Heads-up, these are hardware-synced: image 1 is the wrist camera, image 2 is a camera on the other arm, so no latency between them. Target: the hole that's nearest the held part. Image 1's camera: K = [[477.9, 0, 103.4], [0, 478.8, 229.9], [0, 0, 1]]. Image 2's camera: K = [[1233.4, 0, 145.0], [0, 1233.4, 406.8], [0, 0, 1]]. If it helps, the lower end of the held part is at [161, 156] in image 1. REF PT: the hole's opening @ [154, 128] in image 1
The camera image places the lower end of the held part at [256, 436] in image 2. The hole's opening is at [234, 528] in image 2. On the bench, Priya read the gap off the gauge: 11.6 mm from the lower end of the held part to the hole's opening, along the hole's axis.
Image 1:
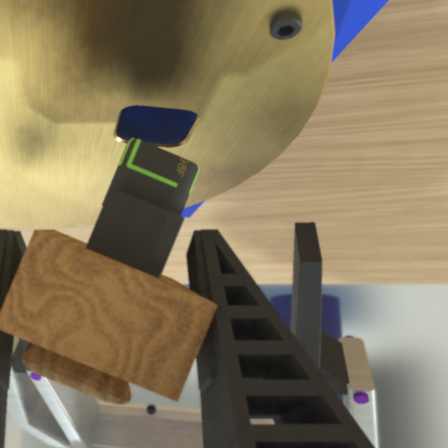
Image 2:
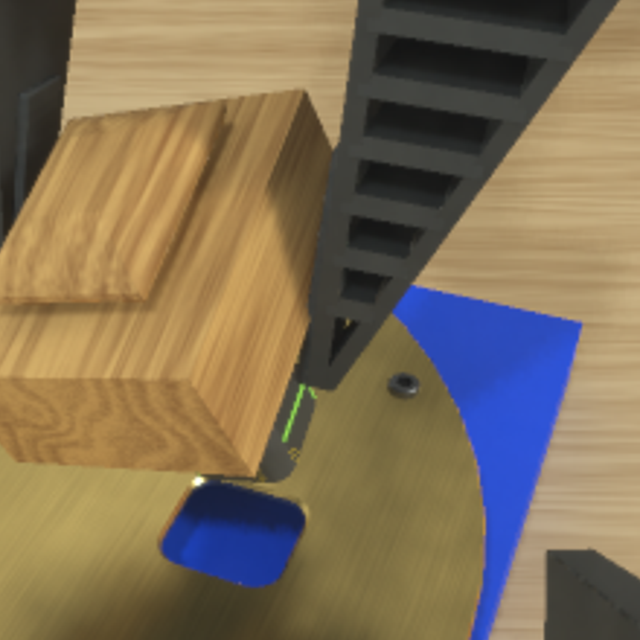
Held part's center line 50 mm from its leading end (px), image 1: [77, 360]
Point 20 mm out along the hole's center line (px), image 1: [152, 203]
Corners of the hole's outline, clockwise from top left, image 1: [123, 104], [201, 112], [181, 147], [113, 141]
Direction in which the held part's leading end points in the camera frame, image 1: [0.38, -0.92, 0.01]
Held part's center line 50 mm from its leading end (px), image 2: [101, 197]
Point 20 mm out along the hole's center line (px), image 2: [235, 428]
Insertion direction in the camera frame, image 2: [0.03, 0.75, 0.66]
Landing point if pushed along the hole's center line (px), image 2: [254, 491]
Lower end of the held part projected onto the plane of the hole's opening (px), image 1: [162, 111]
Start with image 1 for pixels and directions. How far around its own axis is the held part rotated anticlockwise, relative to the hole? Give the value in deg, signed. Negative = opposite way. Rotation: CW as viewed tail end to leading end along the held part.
1
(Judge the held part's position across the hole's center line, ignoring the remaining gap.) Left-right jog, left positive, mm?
2 mm
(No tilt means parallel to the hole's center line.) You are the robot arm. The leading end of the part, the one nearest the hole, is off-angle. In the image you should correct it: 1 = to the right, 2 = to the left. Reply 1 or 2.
2
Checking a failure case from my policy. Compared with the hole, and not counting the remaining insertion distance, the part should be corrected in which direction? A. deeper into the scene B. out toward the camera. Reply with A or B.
A
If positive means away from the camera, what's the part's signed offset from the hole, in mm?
-8 mm
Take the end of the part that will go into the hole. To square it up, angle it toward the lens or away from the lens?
Away from the lens
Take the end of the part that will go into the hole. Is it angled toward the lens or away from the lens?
Toward the lens
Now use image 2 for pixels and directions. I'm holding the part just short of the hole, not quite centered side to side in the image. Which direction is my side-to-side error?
Rightward.
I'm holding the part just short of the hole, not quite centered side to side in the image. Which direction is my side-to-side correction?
Leftward.
